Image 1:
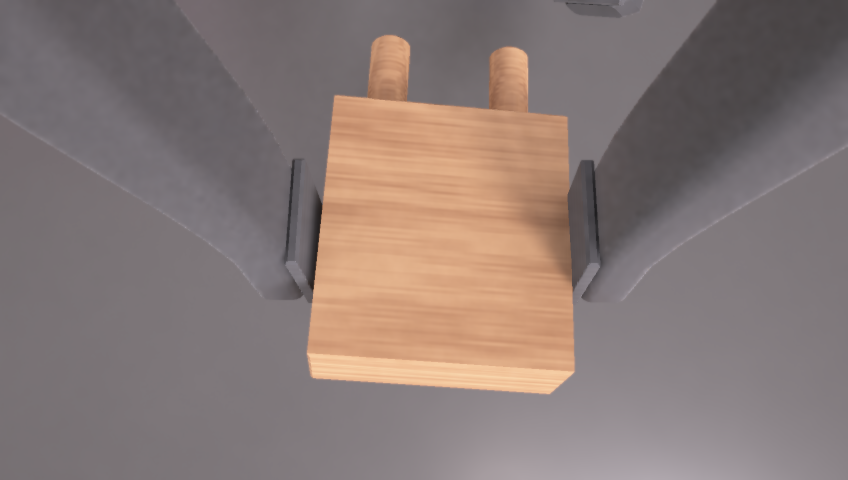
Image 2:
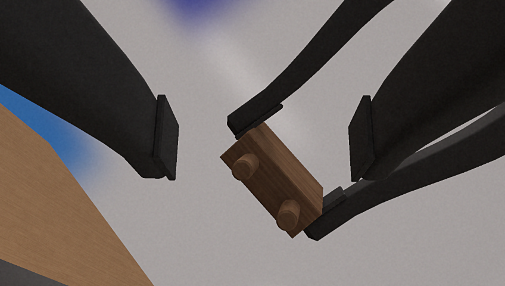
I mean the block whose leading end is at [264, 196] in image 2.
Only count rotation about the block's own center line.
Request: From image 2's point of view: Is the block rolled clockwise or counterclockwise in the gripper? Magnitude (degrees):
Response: 6° counterclockwise

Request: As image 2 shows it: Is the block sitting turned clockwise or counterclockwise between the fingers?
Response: Counterclockwise
